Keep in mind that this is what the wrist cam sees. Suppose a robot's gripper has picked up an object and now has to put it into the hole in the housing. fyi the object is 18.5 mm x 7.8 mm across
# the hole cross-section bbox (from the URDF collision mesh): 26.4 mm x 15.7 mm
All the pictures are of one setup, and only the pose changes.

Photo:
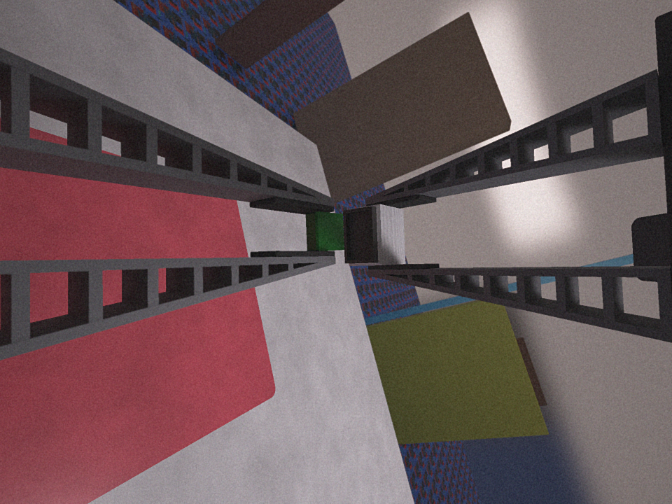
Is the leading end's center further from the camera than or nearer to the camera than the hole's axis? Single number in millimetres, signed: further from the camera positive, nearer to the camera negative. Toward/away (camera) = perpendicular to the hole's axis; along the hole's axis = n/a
3.2
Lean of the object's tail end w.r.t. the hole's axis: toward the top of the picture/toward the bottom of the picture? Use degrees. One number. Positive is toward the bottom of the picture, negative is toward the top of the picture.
2
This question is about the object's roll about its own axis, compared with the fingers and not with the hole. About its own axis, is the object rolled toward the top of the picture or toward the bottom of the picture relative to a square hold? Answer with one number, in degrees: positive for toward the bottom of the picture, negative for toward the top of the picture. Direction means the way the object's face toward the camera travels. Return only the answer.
0
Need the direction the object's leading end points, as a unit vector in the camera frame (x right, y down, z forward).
[0.63, -0.03, 0.77]
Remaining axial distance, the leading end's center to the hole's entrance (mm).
12.8 mm

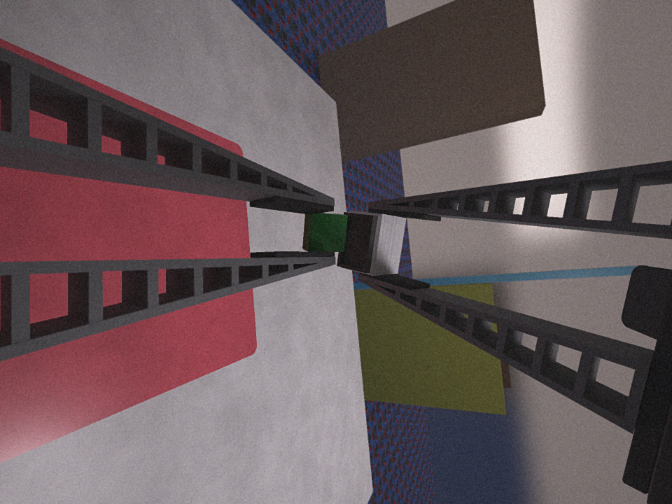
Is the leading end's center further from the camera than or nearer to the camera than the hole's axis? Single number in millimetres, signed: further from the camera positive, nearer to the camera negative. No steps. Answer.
0.9
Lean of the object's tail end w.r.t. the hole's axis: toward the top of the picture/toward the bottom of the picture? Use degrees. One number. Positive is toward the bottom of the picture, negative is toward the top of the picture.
2
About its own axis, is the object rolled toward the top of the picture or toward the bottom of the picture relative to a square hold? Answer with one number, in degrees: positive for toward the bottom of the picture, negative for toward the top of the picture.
12
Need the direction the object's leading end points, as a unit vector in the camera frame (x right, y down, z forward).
[0.83, -0.01, 0.55]
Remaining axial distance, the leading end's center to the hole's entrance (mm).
9.0 mm

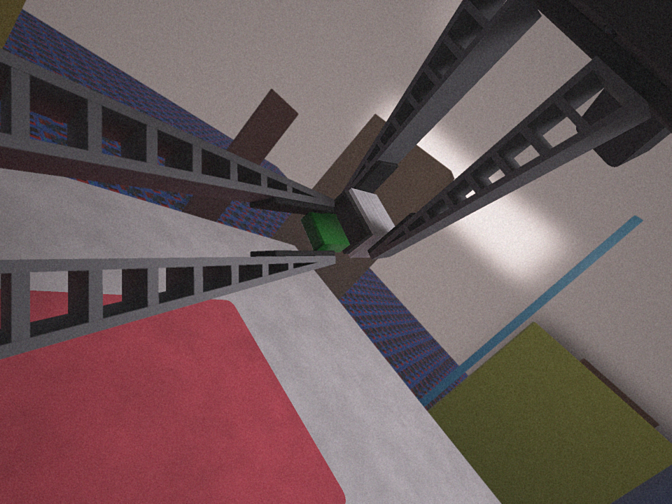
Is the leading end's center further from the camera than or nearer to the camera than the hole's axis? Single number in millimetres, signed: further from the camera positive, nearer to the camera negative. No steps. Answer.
-5.6
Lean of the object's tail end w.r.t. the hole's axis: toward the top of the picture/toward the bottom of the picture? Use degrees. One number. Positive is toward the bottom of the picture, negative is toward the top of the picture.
0
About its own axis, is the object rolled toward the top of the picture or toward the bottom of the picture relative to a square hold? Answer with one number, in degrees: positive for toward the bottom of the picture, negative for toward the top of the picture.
-29
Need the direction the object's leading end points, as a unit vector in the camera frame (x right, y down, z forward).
[0.63, 0.00, 0.77]
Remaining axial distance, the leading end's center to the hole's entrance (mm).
10.6 mm

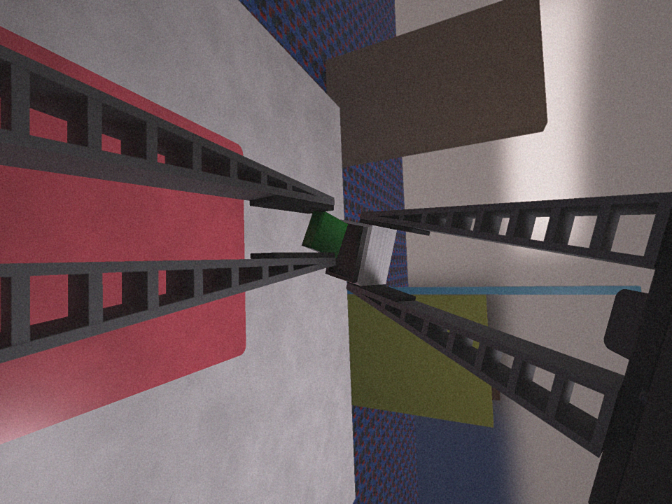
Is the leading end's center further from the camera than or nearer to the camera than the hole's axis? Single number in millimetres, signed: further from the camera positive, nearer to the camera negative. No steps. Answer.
-0.5
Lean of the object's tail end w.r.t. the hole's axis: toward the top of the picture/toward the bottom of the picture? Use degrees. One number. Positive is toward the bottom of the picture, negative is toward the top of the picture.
-12
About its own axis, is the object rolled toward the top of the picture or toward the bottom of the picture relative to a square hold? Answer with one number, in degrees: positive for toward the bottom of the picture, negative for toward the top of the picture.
14
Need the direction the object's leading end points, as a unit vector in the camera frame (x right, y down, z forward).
[0.57, 0.24, 0.78]
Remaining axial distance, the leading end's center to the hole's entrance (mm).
6.5 mm

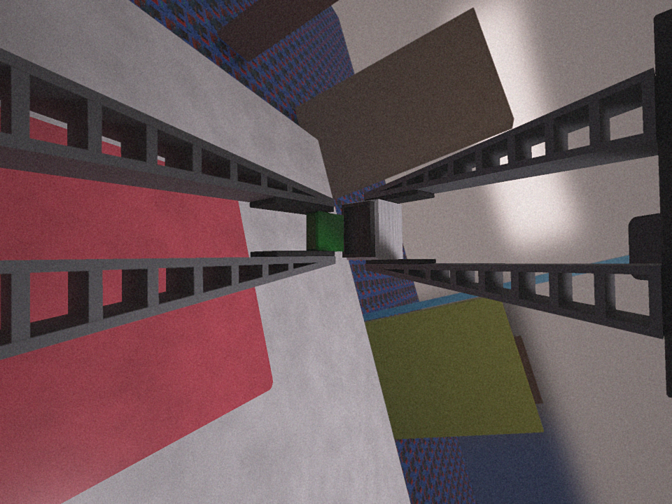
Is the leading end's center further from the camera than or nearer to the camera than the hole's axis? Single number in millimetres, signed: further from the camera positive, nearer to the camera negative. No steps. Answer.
1.2
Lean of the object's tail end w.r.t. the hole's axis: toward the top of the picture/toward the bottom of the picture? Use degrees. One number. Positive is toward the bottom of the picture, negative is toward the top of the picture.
-1
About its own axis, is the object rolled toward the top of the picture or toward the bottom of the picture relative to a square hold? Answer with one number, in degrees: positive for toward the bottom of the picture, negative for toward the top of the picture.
0
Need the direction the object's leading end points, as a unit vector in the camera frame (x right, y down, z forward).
[0.63, 0.02, 0.77]
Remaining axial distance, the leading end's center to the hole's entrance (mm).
13.0 mm

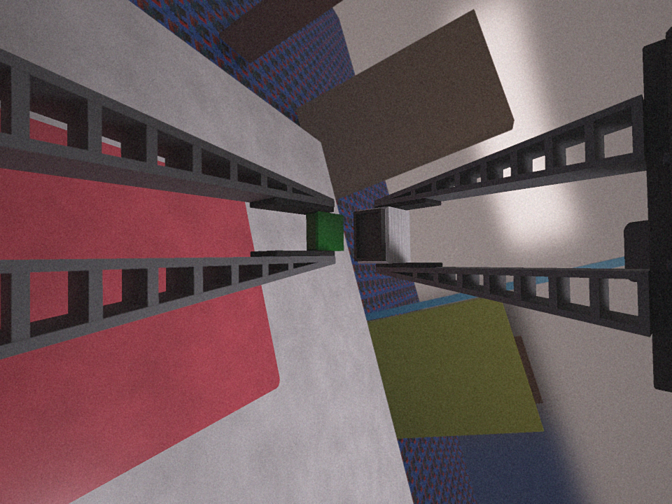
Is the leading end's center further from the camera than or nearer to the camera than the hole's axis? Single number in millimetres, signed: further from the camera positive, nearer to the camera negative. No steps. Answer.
0.0
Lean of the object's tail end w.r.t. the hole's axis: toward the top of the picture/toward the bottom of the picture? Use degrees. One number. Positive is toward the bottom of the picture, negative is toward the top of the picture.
0
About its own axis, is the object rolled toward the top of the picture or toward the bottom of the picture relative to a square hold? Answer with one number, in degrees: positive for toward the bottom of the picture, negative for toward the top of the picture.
0
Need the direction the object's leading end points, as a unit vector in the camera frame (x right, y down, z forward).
[0.63, 0.00, 0.77]
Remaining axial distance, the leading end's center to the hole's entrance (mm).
26.5 mm

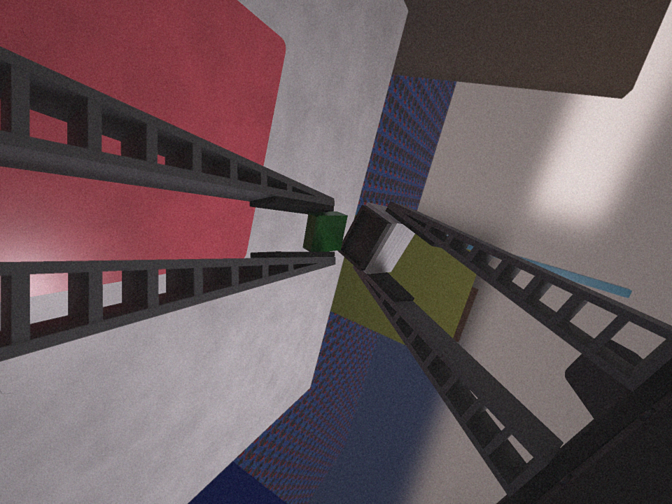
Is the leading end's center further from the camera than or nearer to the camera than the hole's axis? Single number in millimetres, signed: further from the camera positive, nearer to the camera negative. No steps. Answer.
4.8
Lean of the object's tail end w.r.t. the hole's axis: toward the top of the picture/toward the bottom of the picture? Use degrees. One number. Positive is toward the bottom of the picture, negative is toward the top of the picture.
6
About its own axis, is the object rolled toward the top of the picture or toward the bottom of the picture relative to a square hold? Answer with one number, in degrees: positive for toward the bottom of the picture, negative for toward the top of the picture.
22
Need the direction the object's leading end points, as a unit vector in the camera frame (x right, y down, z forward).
[0.70, -0.09, 0.71]
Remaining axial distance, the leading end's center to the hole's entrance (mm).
12.4 mm

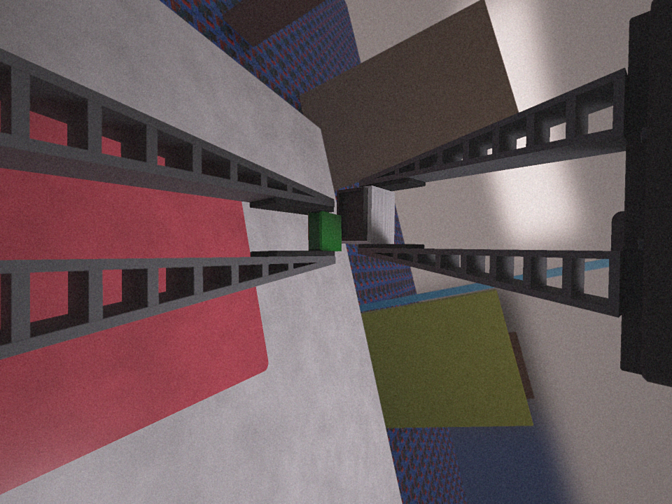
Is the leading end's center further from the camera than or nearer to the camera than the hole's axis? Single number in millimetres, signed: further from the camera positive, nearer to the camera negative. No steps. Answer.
-6.1
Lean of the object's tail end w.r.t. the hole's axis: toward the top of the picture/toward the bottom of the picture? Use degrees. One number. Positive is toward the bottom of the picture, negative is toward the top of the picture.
-2
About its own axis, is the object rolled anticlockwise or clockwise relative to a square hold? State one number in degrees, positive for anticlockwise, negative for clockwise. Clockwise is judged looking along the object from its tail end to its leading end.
0
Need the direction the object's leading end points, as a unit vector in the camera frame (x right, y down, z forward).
[0.49, 0.01, 0.87]
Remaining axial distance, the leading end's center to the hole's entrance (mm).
17.8 mm
